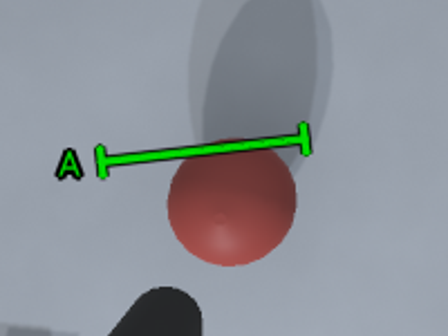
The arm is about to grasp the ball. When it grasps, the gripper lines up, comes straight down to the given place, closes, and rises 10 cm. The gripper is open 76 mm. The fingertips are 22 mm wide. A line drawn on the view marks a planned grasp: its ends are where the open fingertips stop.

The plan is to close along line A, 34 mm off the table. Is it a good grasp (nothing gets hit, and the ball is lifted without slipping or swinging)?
No.
